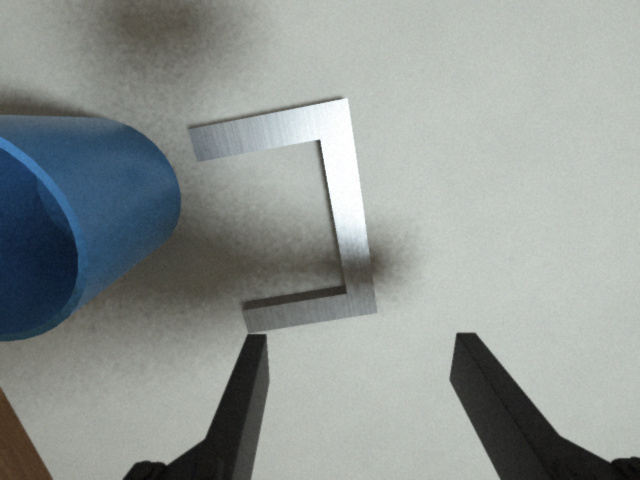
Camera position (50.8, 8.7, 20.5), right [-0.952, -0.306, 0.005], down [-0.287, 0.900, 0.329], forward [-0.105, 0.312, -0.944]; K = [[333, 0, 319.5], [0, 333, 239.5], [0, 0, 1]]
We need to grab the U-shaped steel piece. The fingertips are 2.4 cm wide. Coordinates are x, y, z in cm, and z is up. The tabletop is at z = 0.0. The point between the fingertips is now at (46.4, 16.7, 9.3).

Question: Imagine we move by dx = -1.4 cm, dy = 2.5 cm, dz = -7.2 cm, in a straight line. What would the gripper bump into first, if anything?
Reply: Nothing

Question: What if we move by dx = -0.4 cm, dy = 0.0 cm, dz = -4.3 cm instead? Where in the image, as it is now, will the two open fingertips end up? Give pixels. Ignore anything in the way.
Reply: (286, 306) and (428, 305)

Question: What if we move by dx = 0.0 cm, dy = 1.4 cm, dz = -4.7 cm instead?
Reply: (273, 322) and (409, 321)

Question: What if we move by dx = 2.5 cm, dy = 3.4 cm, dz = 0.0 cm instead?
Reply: (191, 406) and (366, 405)

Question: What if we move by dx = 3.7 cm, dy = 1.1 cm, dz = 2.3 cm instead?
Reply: (145, 401) and (365, 400)
